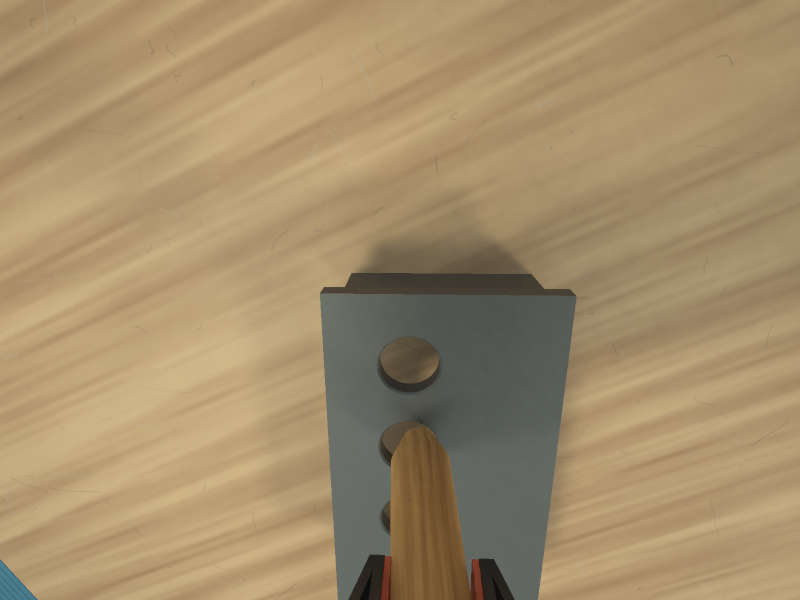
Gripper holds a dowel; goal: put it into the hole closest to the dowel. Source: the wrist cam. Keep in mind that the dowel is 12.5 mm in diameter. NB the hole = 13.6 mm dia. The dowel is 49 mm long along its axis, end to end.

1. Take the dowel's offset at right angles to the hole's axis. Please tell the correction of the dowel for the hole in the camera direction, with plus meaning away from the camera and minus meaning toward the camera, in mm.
+4 mm
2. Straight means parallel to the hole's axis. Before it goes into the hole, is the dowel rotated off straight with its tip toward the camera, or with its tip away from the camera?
It's rotated with its tip toward the camera.
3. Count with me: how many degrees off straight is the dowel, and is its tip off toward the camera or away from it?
5 degrees, toward the camera.
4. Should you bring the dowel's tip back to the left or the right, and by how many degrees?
The right, 3°
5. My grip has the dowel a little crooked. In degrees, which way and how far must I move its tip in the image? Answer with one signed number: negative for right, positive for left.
-3°
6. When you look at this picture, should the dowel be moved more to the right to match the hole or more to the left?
left
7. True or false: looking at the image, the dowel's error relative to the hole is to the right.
True
